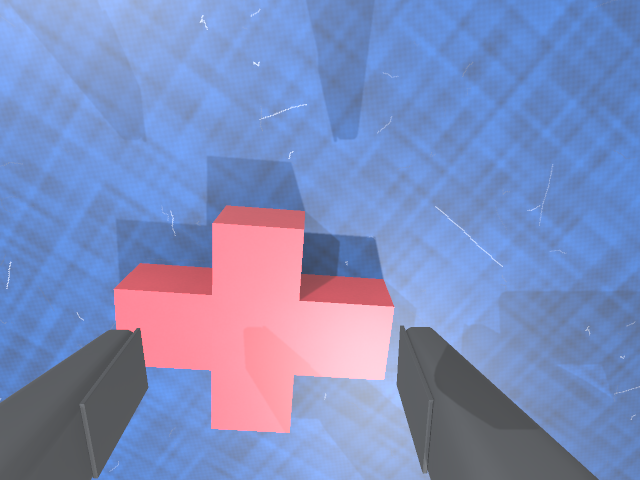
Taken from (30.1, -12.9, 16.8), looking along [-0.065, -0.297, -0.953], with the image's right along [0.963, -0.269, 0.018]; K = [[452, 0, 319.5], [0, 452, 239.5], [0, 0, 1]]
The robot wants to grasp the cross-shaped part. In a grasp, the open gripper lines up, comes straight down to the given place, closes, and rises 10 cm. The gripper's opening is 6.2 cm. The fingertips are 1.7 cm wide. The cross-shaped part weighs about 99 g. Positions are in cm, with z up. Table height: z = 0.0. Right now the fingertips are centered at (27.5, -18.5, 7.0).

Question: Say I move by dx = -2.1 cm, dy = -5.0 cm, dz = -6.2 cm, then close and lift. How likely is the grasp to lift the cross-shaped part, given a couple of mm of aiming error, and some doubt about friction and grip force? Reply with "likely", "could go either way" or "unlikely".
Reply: likely

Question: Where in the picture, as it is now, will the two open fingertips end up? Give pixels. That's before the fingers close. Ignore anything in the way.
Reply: (196, 388) and (347, 386)

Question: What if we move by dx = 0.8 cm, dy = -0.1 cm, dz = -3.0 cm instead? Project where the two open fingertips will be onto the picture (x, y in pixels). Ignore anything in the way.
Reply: (204, 302) and (406, 300)
